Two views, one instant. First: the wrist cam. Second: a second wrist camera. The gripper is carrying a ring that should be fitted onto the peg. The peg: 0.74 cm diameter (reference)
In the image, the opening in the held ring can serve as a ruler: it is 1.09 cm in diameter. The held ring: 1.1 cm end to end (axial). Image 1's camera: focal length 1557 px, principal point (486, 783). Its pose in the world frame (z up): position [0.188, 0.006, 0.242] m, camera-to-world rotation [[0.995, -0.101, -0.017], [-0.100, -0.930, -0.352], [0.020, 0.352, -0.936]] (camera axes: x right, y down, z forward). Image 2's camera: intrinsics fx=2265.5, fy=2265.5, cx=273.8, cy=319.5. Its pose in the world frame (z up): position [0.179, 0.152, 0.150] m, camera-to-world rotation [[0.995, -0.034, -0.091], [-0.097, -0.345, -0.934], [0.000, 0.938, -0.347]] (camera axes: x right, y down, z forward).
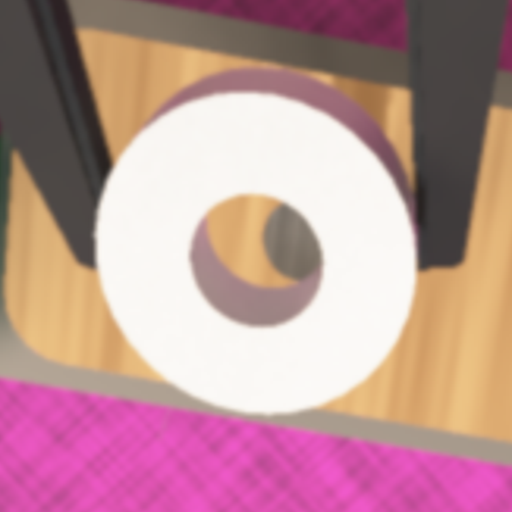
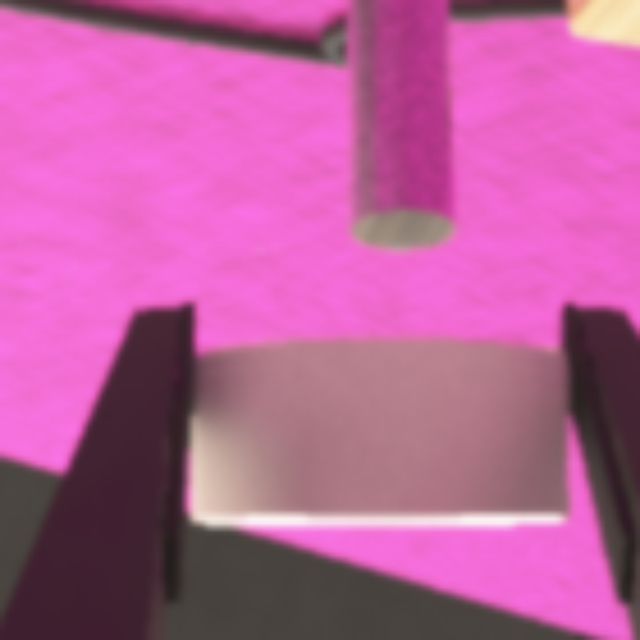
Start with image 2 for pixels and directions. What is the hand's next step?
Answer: Tilt the ring's tail end 14° closer to the camera, pivoting on its leading end. Move the ring 2 mm right and 2 mm farther from the camera. Then guide it straight on.
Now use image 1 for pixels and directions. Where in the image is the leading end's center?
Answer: (269, 224)
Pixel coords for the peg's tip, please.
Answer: (302, 240)
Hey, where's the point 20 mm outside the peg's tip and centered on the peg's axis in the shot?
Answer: (279, 246)
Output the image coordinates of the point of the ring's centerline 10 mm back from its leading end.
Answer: (258, 257)
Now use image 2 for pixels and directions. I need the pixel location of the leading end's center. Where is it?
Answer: (379, 354)
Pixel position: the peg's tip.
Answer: (403, 231)
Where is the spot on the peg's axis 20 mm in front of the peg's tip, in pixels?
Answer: (408, 505)
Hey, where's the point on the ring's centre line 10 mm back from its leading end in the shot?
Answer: (380, 501)
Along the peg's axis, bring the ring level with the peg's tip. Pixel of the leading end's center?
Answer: (377, 222)
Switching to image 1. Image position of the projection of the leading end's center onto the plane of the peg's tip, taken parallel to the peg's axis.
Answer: (281, 223)
